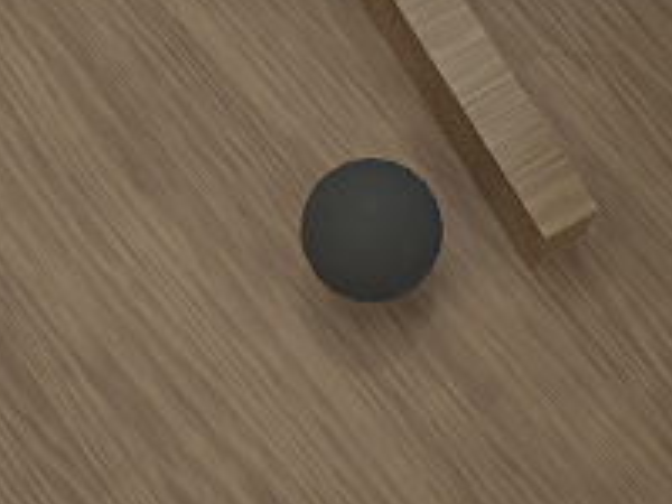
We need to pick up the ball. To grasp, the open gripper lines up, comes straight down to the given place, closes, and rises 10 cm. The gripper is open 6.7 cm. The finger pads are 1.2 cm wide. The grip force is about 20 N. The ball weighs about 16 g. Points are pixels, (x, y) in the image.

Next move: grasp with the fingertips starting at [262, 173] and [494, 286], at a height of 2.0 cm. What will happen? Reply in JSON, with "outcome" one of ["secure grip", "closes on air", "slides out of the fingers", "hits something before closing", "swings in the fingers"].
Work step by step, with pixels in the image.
Way in: clear.
The fingers overlap it by 1.7 cm from their tips.
Width at the pads: 3.5 cm
Once gripped, the pads press on it about 10° from head-on.
Weight: about 16 g
Center of mass: [371, 231], 0.1 cm horizontally from the middle of where it's gripped
The pads can hold that.
Answer: {"outcome": "secure grip"}
